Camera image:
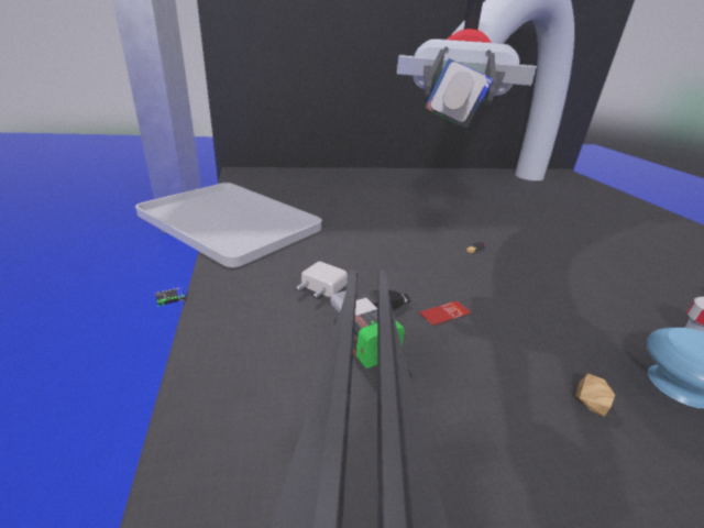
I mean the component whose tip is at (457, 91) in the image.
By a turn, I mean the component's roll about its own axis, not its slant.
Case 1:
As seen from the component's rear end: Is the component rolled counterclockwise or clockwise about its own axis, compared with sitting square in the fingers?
Counterclockwise
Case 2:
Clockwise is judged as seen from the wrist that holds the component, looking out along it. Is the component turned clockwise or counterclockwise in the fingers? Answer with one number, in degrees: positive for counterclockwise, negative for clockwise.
+18
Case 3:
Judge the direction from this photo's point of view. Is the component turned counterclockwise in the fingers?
No
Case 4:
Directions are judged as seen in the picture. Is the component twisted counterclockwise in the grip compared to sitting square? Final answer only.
No
